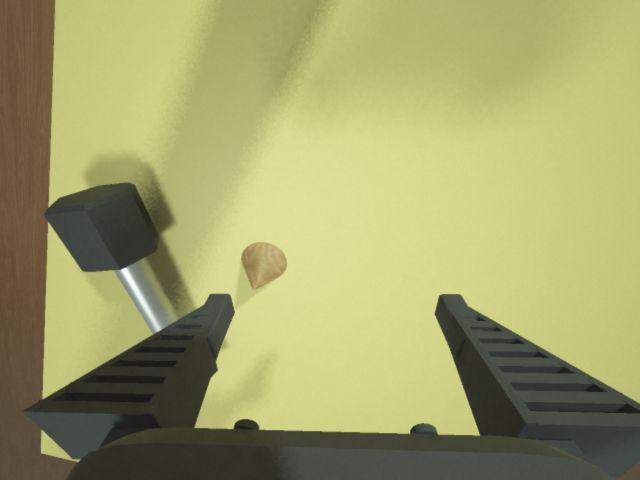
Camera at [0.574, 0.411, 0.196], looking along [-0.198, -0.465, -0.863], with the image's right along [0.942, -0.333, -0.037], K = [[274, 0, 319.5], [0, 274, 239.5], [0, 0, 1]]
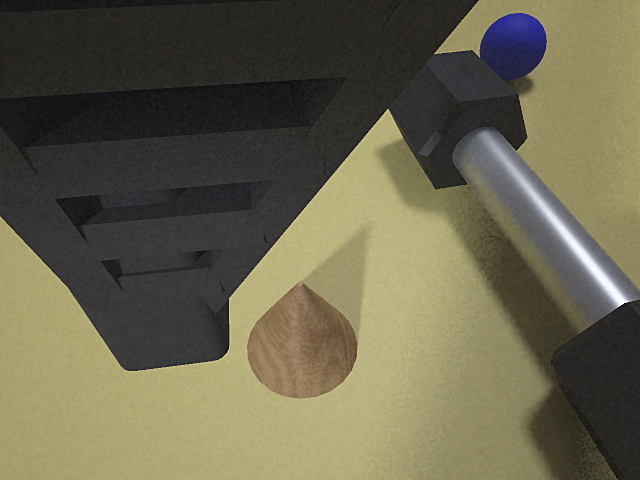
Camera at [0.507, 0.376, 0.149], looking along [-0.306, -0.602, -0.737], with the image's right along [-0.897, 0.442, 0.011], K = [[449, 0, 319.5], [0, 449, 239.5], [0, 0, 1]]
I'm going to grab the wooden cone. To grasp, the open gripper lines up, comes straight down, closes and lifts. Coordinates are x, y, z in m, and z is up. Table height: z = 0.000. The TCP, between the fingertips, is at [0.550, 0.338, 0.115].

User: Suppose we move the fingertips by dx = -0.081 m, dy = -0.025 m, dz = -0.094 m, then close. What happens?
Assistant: A finger catches its edge, and pushes it aside.

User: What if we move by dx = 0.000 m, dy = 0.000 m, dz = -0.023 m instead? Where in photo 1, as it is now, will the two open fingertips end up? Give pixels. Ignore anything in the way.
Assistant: [248, 269] and [419, 268]

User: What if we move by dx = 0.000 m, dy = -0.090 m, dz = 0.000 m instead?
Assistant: [311, 418] and [458, 422]

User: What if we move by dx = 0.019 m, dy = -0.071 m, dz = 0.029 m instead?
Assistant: [333, 462] and [531, 468]

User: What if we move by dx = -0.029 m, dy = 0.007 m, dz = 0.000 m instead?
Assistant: [162, 306] and [358, 308]
